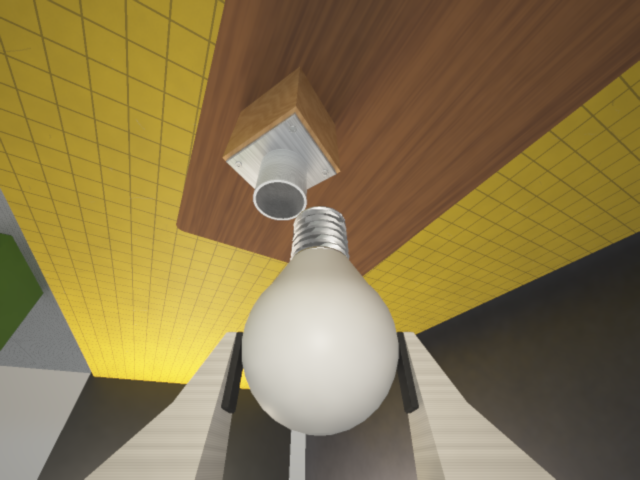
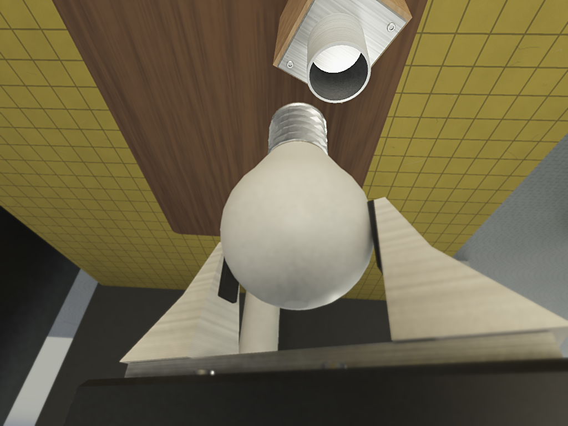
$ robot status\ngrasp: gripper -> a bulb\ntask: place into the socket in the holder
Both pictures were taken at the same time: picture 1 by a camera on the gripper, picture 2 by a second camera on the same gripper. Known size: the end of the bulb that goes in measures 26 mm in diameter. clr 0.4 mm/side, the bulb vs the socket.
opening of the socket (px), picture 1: x=280, y=201
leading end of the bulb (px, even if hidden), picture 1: x=319, y=224
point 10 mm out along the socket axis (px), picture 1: x=278, y=214
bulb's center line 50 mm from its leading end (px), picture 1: x=319, y=320
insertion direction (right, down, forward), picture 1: [-0.02, -0.76, 0.64]
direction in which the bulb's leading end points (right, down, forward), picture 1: [0.00, -0.75, 0.66]
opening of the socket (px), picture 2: x=338, y=75
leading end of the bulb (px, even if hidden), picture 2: x=297, y=124
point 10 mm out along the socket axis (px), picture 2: x=339, y=87
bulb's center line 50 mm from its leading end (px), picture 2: x=296, y=213
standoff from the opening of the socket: 20 mm
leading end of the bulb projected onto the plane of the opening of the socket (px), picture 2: x=299, y=98
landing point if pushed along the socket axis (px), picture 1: x=319, y=197
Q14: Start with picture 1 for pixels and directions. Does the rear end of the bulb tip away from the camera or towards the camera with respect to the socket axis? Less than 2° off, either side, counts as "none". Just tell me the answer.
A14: none
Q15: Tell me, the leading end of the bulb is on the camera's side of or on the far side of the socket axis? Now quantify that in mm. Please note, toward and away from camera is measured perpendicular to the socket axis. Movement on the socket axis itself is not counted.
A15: camera's side, 5 mm
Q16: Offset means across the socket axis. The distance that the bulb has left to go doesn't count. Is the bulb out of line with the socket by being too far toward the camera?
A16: Yes
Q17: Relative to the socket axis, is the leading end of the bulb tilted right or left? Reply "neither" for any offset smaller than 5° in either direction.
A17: neither
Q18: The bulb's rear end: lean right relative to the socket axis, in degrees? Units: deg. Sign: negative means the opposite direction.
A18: -1
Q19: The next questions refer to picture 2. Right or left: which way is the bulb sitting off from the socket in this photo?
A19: left
